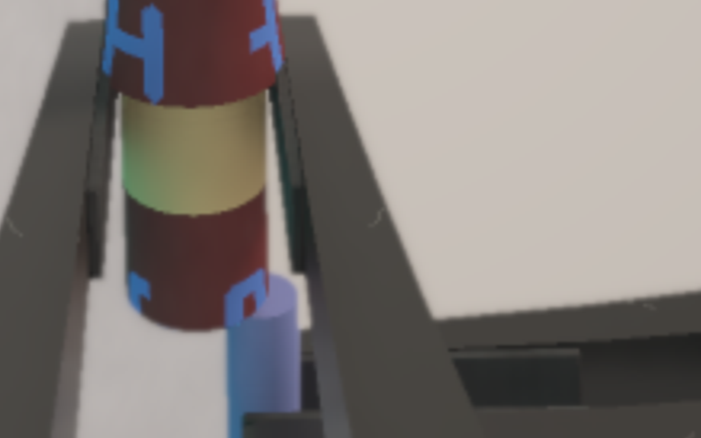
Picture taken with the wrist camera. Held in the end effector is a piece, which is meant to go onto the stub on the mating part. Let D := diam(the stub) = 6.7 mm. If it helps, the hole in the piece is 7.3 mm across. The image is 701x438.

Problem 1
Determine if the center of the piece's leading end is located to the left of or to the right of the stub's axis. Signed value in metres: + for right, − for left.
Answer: -0.0059
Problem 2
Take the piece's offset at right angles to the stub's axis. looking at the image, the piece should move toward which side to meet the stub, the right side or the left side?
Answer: the right side
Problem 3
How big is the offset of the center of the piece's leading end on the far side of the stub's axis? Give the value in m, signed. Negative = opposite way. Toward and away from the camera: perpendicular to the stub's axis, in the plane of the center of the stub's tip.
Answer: +0.0008
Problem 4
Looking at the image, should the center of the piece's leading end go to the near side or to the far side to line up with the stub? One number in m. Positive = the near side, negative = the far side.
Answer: +0.0008
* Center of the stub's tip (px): (261, 294)
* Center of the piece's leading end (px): (197, 288)
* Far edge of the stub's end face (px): (260, 271)
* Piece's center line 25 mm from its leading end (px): (191, 37)
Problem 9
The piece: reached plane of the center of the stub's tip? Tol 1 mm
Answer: Yes
